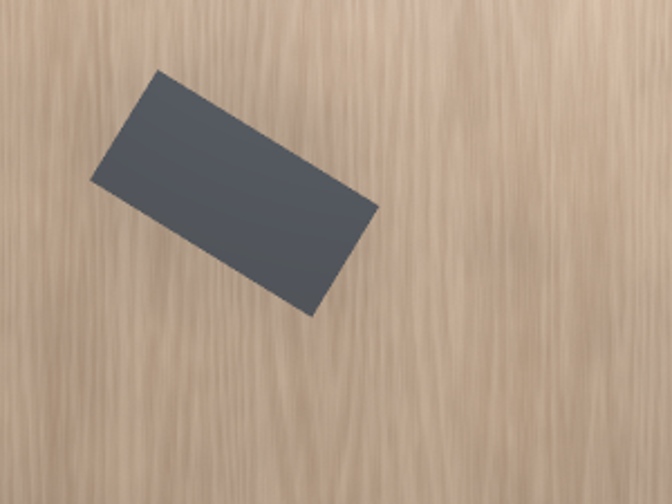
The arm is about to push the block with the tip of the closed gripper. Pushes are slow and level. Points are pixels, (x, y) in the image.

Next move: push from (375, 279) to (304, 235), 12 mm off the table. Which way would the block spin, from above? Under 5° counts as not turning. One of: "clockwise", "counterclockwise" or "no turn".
no turn
